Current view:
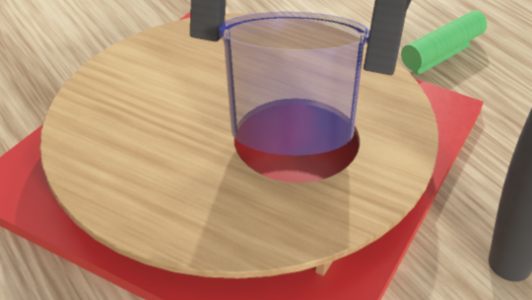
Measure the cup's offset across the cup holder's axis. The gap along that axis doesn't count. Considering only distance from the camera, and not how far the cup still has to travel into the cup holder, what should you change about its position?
Move it farther from the camera
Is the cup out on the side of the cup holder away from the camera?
No
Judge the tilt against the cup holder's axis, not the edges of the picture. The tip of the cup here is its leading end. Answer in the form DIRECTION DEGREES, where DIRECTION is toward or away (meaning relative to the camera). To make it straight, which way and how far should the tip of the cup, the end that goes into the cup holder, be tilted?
away 18
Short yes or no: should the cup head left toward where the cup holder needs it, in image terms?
No
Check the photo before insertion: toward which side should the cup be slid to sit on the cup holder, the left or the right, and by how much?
The right, 1.8 mm
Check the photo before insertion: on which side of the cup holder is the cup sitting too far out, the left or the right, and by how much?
The left, 1.8 mm
